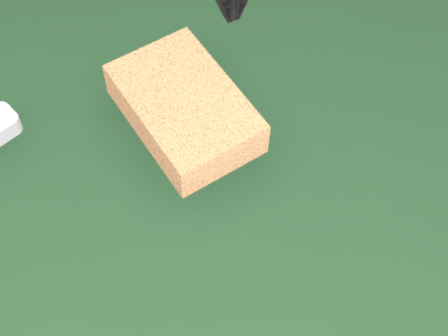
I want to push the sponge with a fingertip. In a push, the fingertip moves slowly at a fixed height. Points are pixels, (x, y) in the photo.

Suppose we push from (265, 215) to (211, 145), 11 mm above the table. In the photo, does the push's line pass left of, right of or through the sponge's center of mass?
Through it

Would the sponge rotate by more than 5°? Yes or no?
No
